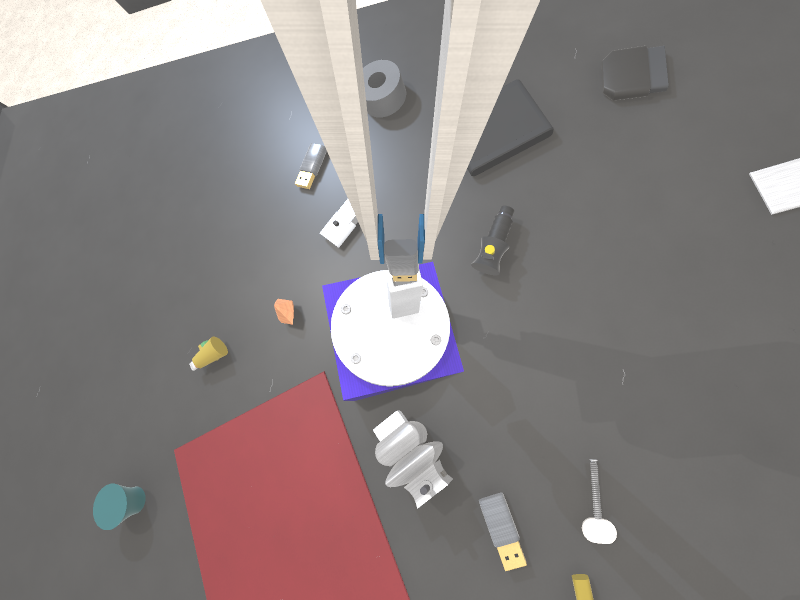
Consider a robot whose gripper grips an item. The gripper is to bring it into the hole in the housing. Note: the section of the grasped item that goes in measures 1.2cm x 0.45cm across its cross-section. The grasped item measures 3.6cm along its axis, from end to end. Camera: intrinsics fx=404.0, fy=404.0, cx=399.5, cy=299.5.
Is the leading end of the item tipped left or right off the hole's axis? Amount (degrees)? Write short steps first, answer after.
Leading end at (405, 277)
30 mm back along its center line: (401, 253)
If it were straight, that would be at (406, 251)
The difference has a component of 4.9 px left
At about 2.29 px/mm, that's 4.9 / 2.29 = 2.1 mm
Its rear end leans asin(2.1 / 30) = 4° that way, so its leading end points right
Final answer: right, 4 degrees
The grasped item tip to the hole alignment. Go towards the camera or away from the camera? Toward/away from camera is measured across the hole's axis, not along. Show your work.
Leading end at (405, 277), hole at (404, 279)
Gap along the axis ≈ 7.0 mm
Pushed straight in, it lands at (405, 282)
Its miss has a component of 2.5 px towards the camera
Scale that way ≈ 1.78 px/mm
Offset = 2.5 / 1.78 = 1.4 mm
Final answer: away
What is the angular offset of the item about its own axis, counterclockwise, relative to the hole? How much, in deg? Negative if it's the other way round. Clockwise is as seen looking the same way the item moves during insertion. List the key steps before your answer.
Across its leading end, its midline runs from (393, 277) to (417, 277)
Matched to the hole, that would run from (393, 280) to (416, 274)
So it's rolled about 13° clockwise
Final answer: -13
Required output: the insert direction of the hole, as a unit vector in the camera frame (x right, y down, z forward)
[0.00, 0.32, 0.95]
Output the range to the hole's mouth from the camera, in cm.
21.2 cm
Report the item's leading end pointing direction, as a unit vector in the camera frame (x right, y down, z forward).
[0.07, 0.30, 0.95]
